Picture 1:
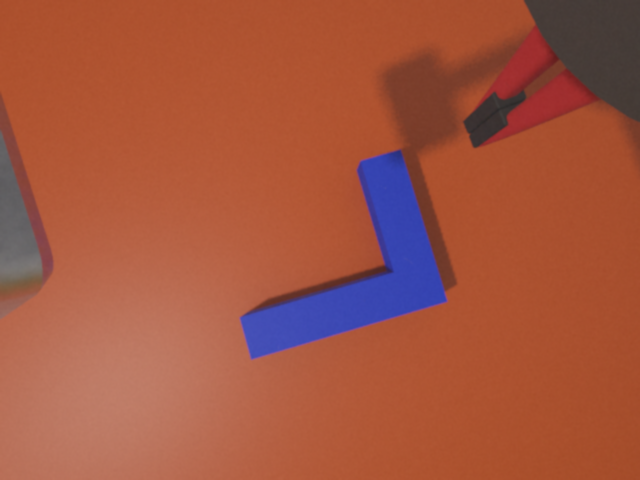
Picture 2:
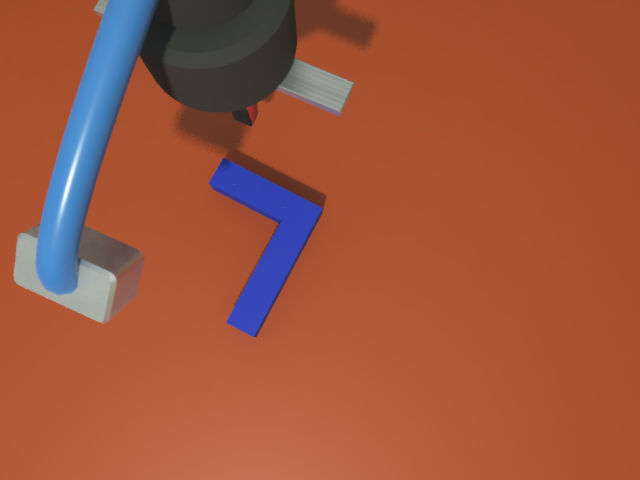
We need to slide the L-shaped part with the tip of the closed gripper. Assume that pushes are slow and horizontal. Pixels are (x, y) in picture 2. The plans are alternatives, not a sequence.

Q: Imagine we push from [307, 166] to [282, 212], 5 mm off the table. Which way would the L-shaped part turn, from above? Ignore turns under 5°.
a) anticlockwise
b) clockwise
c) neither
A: c

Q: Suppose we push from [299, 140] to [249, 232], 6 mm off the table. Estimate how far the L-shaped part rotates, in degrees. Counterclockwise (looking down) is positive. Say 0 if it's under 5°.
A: 15

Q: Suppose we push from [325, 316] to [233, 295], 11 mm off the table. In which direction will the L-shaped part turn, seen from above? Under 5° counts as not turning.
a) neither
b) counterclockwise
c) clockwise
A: c

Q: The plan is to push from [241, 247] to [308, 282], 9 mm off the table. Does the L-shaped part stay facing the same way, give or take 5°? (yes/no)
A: no

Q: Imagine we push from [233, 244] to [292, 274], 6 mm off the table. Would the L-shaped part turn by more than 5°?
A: Yes

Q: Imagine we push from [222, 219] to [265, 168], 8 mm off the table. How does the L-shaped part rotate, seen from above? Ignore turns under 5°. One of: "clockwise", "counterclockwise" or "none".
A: clockwise

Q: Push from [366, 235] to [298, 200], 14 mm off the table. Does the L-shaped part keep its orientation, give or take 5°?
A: No

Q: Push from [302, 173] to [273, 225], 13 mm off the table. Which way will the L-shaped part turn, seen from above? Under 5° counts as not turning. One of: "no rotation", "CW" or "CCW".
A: no rotation

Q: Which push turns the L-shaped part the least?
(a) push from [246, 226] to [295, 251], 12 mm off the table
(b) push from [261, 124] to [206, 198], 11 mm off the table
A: (a)

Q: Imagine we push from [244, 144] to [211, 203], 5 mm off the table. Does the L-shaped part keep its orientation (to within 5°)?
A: No
